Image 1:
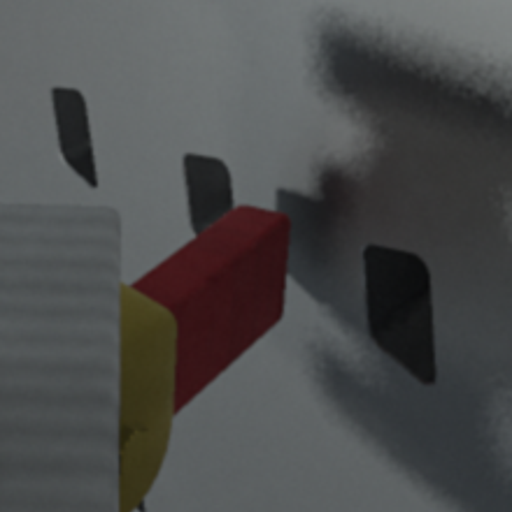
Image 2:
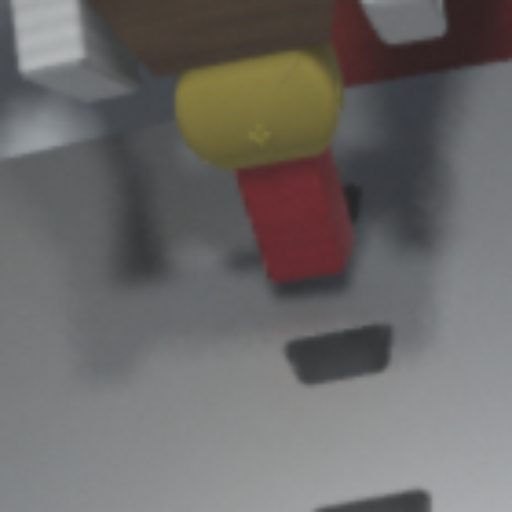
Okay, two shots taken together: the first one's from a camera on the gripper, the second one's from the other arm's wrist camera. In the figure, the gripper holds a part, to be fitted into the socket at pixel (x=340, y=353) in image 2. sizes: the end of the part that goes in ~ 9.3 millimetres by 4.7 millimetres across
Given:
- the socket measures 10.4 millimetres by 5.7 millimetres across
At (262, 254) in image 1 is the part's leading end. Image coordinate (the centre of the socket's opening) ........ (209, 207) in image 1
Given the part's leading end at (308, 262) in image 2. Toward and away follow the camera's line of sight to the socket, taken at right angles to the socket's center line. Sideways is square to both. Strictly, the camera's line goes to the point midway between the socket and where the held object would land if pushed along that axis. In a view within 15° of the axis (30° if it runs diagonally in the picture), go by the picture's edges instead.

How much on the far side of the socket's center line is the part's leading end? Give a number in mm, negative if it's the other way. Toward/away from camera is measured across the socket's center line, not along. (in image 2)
9
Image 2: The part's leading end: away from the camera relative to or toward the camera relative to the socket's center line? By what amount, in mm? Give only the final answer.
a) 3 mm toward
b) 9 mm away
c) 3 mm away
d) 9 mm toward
b
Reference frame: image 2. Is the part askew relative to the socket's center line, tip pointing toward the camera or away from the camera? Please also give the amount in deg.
Toward, 9 deg
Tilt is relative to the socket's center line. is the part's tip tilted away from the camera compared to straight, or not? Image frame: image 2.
no
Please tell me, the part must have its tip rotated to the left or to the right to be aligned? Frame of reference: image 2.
To the left.
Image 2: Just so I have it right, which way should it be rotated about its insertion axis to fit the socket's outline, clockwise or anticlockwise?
Anticlockwise
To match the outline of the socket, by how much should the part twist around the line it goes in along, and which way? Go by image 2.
Anticlockwise, 7°.
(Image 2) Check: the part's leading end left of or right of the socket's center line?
Left
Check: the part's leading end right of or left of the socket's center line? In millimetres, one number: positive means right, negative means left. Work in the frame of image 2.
-1
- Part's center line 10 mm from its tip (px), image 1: (179, 322)
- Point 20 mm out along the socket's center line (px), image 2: (313, 205)
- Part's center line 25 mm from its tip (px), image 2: (243, 40)
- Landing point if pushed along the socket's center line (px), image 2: (312, 284)
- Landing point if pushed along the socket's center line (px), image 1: (290, 235)
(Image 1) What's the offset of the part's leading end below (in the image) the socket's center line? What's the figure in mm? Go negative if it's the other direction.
5
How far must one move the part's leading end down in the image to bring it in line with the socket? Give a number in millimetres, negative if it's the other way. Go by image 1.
-5
